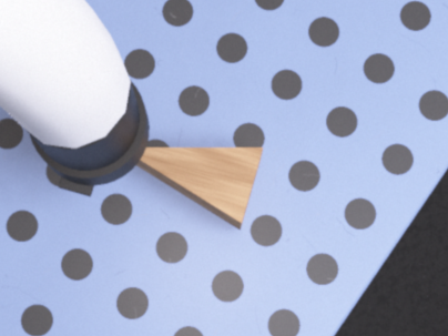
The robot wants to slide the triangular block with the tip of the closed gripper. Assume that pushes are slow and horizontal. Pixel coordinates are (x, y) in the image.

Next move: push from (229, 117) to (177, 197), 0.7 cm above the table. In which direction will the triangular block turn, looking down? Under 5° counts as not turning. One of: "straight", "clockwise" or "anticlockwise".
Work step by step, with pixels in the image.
In the image, it goes mostly down.
The center of mass is at (208, 177).
The push's line passes left of the center of mass.
Pushing down, left of the center of mass, turns it counterclockwise.
Answer: anticlockwise
